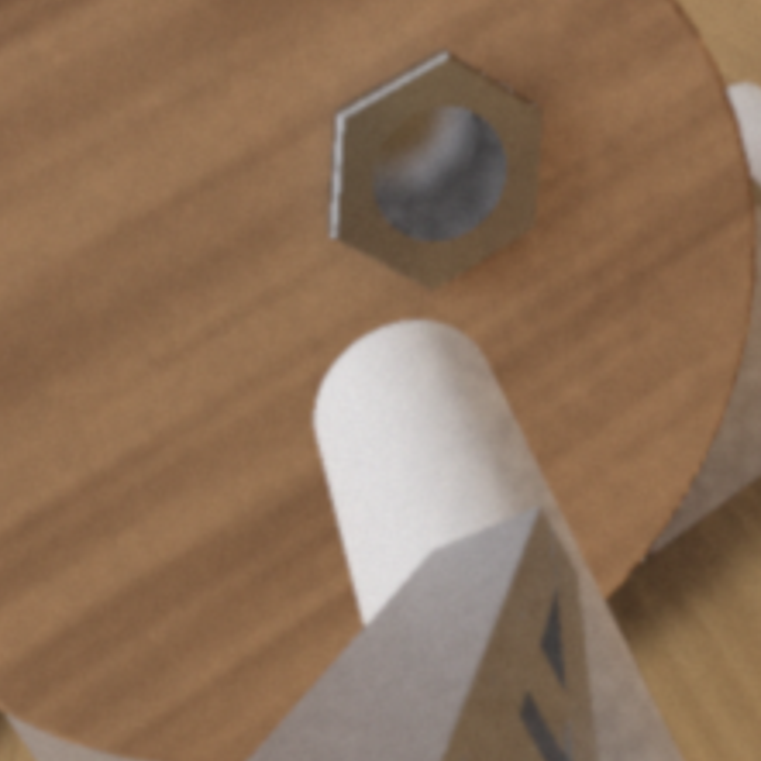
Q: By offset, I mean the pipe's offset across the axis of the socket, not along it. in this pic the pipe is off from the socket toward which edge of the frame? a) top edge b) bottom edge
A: b

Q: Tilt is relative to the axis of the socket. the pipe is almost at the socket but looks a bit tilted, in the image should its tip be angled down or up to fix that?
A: its tip should be angled down.

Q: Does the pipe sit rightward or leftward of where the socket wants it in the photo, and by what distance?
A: Leftward, 13.4 mm

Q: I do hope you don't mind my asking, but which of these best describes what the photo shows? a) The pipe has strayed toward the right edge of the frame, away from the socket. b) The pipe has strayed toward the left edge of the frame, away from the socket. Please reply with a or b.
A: b
